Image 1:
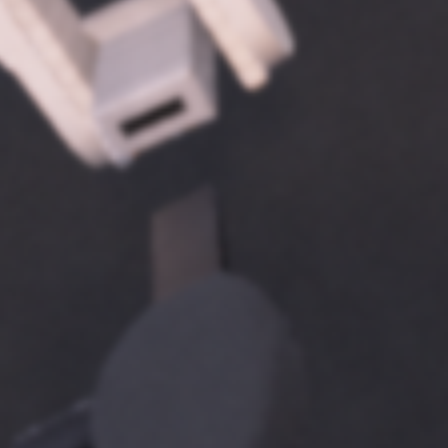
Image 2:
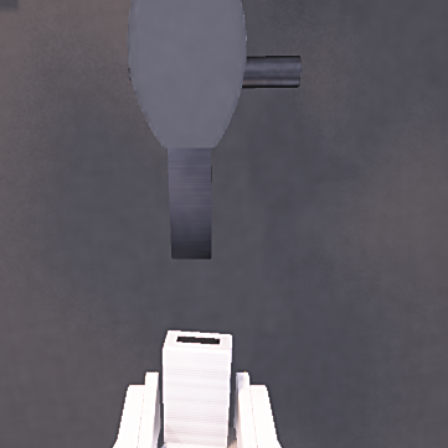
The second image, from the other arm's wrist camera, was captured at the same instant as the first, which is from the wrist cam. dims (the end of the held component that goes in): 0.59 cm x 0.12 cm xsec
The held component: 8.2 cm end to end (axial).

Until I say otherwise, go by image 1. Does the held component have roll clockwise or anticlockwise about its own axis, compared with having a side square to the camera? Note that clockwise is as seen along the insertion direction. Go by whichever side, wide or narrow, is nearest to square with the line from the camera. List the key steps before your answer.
Across its leading end, its midline runs from (155, 220) to (215, 187)
Square to the camera, that would run from (150, 206) to (220, 201)
So it's rolled about 27° anticlockwise
So: anticlockwise

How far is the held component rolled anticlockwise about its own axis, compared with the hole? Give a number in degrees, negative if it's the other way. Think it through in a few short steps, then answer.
Across its leading end, its midline runs from (155, 220) to (215, 187)
Matched to the hole, that would run from (154, 218) to (217, 189)
So it's rolled about 4° anticlockwise
So: 4

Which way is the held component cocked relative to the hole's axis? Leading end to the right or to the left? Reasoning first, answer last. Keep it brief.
Leading end at (185, 203)
30 mm back along its center line: (199, 407)
If it were straight, that would be at (182, 402)
The difference has a component of 18.2 px to the right
At about 14.51 px/mm, that's 18.2 / 14.51 = 1.3 mm
Its tail end leans asin(1.3 / 30) = 2° that way, so its leading end points to the left
So: left

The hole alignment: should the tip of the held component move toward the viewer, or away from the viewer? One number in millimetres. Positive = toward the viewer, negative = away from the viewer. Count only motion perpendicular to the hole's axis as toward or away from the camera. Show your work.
Image 1: leading end at (185, 203), hole at (152, 117)
Image 2: leading end at (191, 257), hole at (198, 340)
Let g be the gap along the axis, d the offset away from image 1's camera, and s the offset to the right in image 1
s ≈ 3.1 mm
In image 1 it looks 7.1 mm out along the axis: 0.41 g + 0.91 d - 0.02 s = 7.1
In image 2 it looks 12.1 mm out along the axis: 0.85 g + 0.44 d + 0.3 s = 12.1
Solving: g = 11.8 mm, d = 2.5 mm
So: 2.5

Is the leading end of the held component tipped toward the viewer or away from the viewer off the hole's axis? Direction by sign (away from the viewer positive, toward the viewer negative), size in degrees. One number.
-1

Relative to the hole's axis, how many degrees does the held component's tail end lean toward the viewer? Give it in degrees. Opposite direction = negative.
-1
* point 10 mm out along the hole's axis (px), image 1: (149, 165)
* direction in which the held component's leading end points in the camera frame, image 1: [-0.06, -0.49, 0.87]
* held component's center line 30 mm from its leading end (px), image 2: (187, 40)
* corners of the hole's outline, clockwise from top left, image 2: (177, 335), (220, 338), (219, 344), (175, 342)
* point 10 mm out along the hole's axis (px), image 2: (199, 280)
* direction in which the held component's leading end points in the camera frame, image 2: [0.02, 0.94, 0.35]
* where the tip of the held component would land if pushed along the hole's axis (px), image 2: (191, 326)
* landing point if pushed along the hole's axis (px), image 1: (186, 144)
